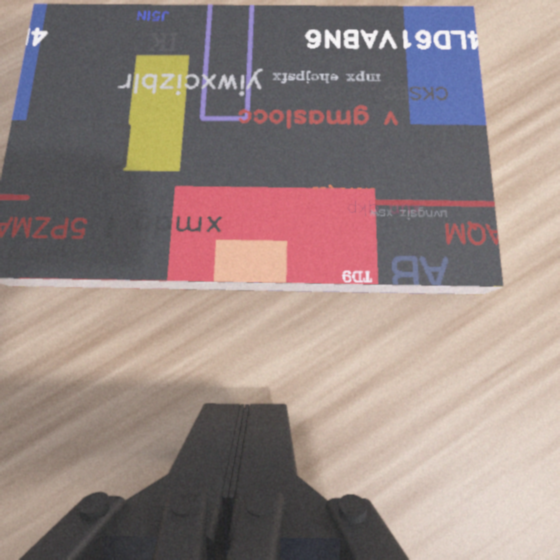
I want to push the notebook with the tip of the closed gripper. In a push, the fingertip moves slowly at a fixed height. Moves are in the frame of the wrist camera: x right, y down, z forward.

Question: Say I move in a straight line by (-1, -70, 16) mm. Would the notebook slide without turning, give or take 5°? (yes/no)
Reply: yes

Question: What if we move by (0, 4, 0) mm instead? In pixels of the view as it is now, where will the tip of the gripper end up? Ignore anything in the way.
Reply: (245, 452)
